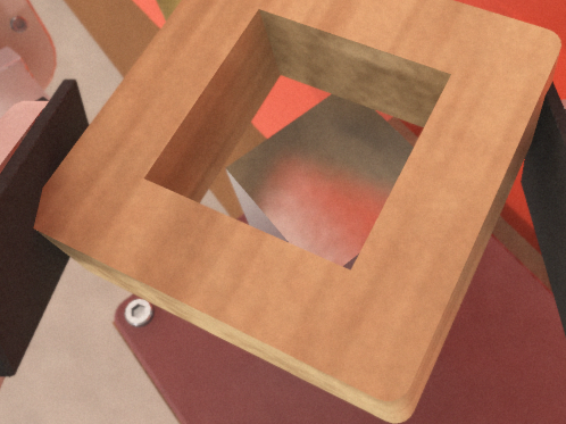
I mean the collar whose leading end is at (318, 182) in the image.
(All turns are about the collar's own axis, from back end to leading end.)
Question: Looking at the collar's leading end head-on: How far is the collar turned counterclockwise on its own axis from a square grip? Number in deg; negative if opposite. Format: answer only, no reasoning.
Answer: 26
